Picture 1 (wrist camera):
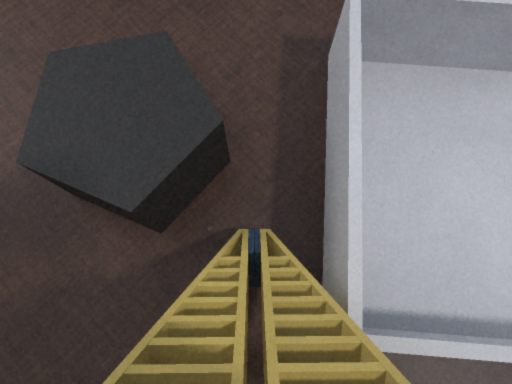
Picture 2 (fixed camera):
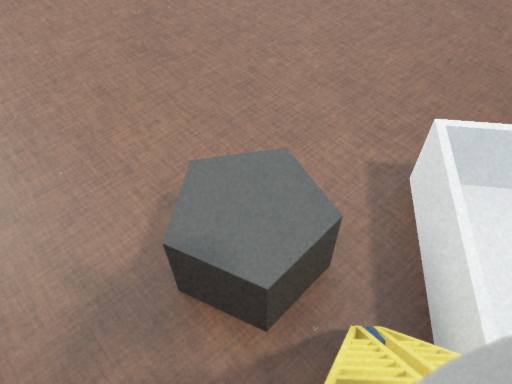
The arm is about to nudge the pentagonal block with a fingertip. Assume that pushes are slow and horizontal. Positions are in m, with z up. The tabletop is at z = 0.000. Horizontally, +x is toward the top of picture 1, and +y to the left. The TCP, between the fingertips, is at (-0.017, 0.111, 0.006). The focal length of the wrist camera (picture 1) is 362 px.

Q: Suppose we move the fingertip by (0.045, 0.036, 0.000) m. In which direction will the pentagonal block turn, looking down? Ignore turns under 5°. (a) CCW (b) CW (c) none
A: a

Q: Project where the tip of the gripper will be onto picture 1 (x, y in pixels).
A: (168, 136)

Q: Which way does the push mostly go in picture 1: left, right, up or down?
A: up

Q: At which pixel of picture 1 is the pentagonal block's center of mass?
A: (135, 135)

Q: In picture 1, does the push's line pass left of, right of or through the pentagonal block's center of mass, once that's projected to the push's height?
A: Right of it
